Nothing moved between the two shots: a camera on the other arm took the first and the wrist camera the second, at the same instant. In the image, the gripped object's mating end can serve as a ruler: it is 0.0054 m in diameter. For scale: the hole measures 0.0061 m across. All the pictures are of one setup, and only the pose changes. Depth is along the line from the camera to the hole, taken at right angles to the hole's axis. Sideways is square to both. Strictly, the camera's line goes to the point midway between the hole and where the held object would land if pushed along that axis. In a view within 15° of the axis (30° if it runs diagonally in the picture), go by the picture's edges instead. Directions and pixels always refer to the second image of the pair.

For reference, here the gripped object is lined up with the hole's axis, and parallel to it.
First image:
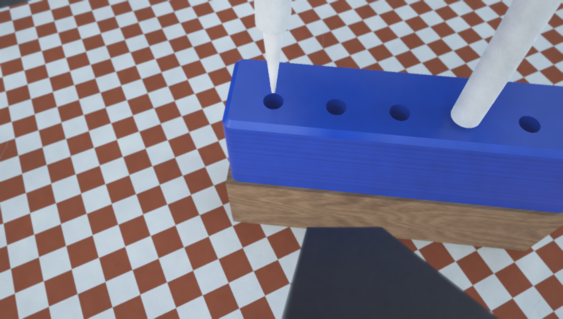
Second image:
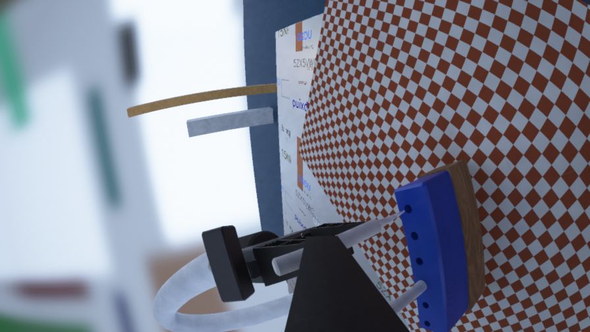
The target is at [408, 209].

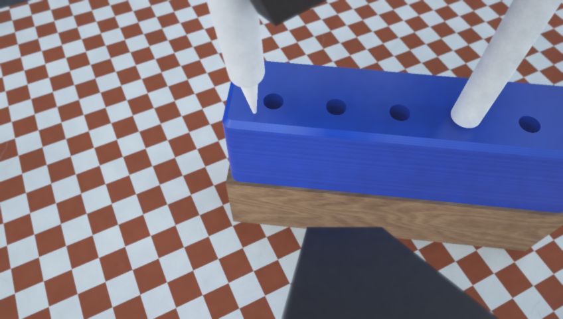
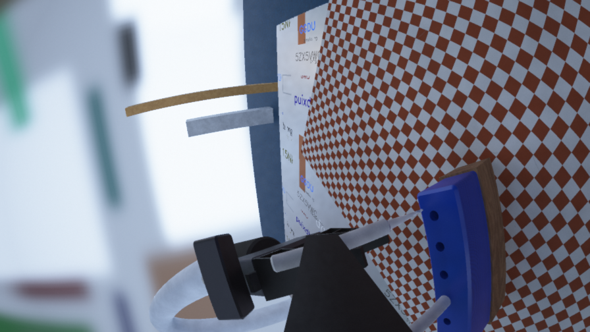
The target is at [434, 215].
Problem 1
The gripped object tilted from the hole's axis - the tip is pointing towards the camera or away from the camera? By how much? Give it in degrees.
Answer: Towards, 15.3°
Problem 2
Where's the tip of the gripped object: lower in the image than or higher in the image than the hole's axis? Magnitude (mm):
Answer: Higher, 7 mm
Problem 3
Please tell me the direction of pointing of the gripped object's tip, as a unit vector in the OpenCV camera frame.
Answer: [0.96, -0.26, 0.10]
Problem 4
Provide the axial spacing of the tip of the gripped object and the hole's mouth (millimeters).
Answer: 2 mm

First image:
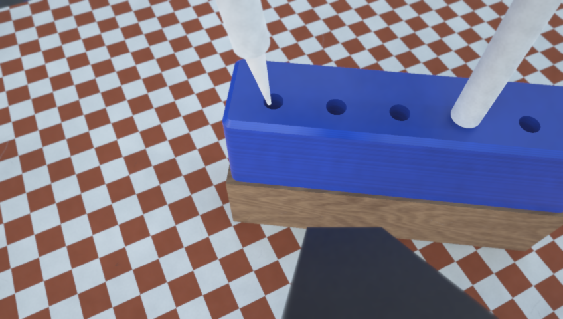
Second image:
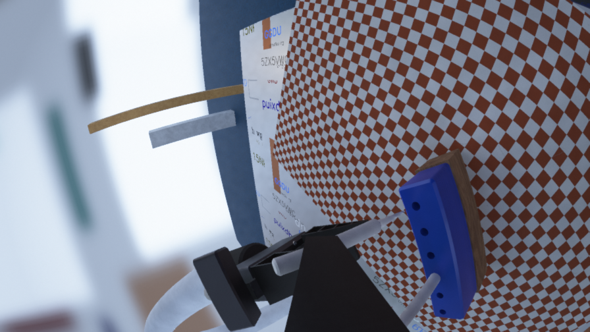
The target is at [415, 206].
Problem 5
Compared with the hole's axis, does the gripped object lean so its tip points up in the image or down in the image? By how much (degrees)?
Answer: Down, 10.6°
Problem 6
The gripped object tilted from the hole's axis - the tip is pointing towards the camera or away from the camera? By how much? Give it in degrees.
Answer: Towards, 3.2°
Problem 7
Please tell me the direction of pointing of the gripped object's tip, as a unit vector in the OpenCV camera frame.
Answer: [0.91, -0.20, 0.37]
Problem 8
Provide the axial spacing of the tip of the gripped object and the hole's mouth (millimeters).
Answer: 6 mm

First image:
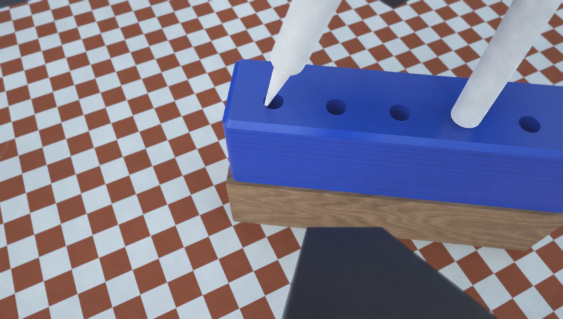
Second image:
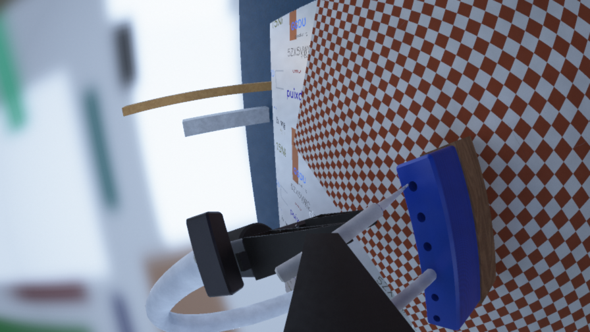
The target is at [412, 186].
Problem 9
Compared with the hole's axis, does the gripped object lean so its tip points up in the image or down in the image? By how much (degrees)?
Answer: Up, 12.3°
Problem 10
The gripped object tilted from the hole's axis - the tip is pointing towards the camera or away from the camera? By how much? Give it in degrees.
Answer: Towards, 14.0°
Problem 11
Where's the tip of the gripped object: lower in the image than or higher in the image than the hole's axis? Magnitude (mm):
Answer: Higher, 2 mm
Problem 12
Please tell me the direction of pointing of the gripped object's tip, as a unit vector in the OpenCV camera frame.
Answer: [0.85, -0.48, 0.22]
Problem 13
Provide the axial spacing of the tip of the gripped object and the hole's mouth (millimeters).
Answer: 1 mm

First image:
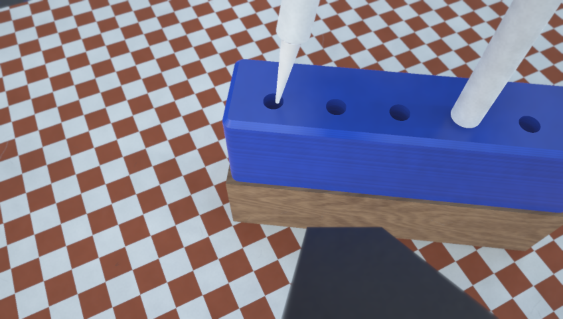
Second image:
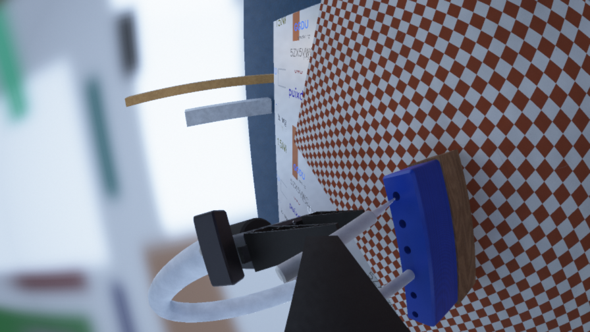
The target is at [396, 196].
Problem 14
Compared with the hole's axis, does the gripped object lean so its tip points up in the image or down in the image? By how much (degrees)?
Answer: Up, 9.1°
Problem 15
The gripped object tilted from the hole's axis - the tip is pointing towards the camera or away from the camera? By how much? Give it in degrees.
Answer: Away, 2.8°
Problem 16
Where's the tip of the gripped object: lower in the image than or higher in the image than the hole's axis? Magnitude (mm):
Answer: Lower, 1 mm
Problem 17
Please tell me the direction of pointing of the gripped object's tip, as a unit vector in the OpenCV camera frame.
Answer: [0.83, -0.32, 0.46]
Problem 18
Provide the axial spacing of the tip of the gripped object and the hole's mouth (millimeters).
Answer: 1 mm
